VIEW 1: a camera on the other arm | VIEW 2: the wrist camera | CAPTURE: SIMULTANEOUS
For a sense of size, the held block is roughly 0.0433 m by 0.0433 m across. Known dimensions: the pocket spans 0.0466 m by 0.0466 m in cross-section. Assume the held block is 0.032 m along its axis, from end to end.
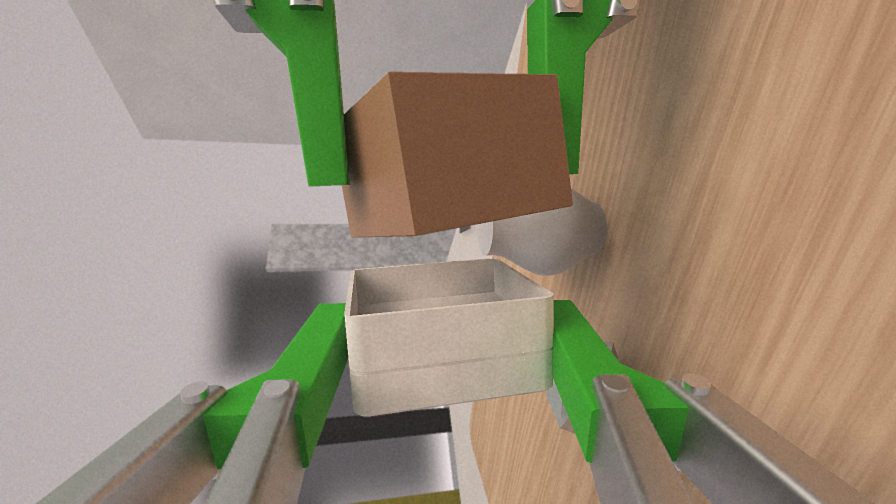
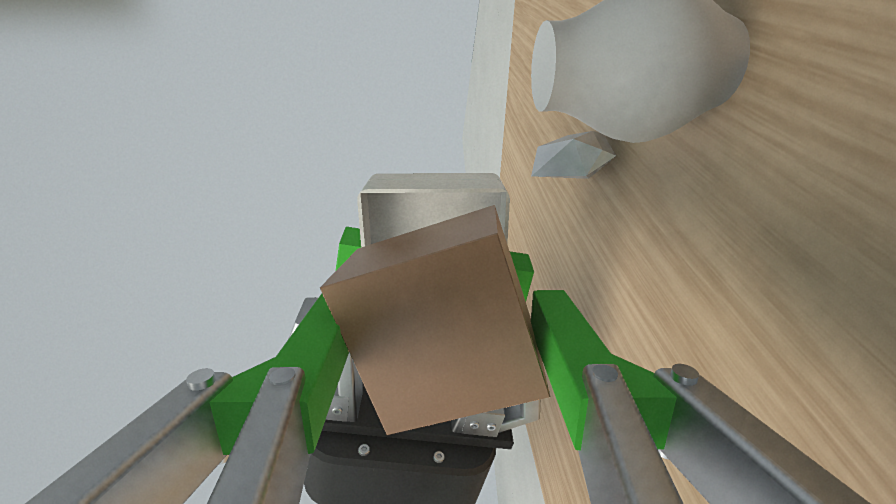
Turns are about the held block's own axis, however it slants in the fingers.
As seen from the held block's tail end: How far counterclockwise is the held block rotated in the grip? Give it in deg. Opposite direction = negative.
+19
